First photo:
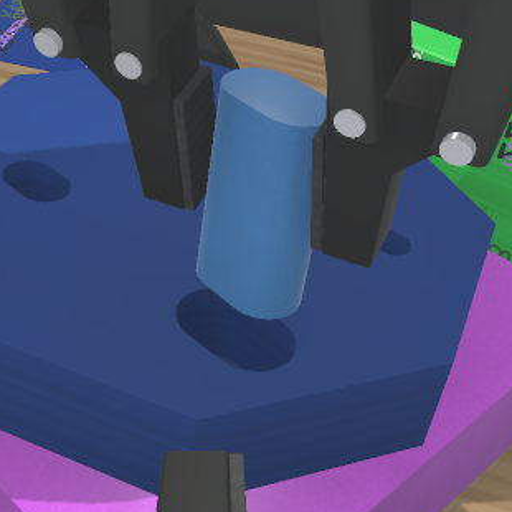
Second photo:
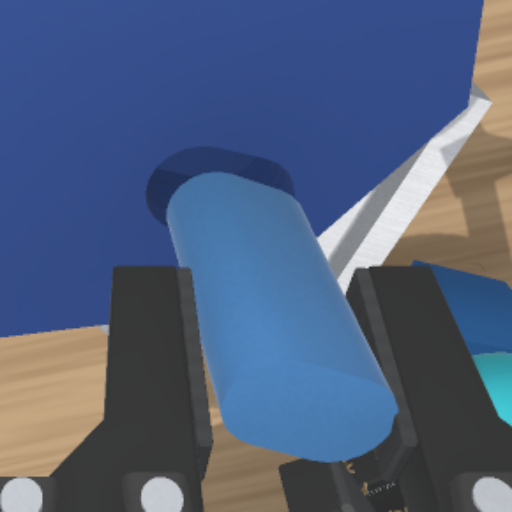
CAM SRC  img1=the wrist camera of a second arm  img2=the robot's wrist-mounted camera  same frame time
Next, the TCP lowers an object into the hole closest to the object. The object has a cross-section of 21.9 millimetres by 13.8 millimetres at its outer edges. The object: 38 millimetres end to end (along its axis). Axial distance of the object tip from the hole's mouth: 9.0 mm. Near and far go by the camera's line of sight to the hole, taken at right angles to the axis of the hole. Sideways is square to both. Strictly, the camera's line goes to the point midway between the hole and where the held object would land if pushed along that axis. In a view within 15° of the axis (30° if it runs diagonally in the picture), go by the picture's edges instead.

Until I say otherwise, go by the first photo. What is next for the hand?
Roll the object 5 deg counterclockwise, as seen from its rear end. Shift the object 2.3 mm to the near side. Then guide it straight in.
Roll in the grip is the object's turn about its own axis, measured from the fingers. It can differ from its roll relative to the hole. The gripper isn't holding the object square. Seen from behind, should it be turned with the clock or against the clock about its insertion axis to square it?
It should be turned against the clock.
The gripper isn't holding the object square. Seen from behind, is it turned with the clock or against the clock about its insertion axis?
It's turned with the clock.
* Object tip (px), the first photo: [247, 283]
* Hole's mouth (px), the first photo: [235, 327]
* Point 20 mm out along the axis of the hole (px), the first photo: [251, 242]
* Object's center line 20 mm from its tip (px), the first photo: [263, 190]
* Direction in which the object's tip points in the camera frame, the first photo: [-0.10, 0.82, 0.57]
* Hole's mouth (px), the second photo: [220, 195]
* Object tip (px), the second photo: [235, 217]
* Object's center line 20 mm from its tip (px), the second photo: [269, 307]
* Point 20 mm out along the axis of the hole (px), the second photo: [253, 279]
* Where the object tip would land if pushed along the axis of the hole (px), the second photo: [221, 182]
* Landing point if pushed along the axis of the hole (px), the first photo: [240, 320]
